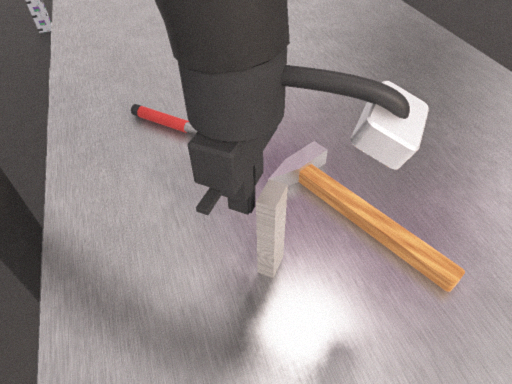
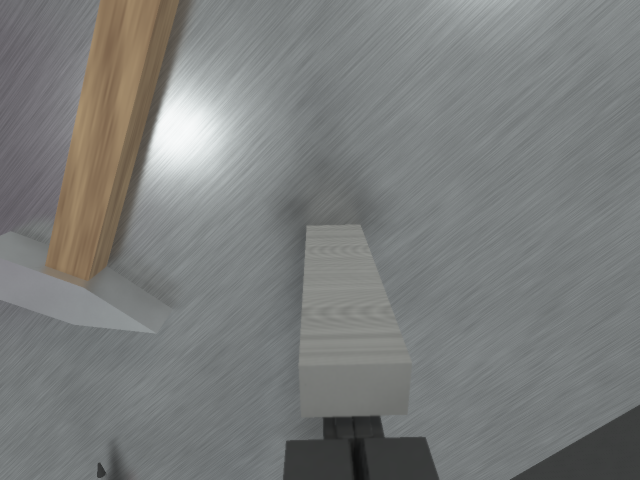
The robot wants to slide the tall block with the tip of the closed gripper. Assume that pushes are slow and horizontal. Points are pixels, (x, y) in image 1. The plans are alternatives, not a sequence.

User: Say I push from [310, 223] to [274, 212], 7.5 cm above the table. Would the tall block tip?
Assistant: Yes

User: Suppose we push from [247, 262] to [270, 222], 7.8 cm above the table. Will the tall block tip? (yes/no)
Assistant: yes
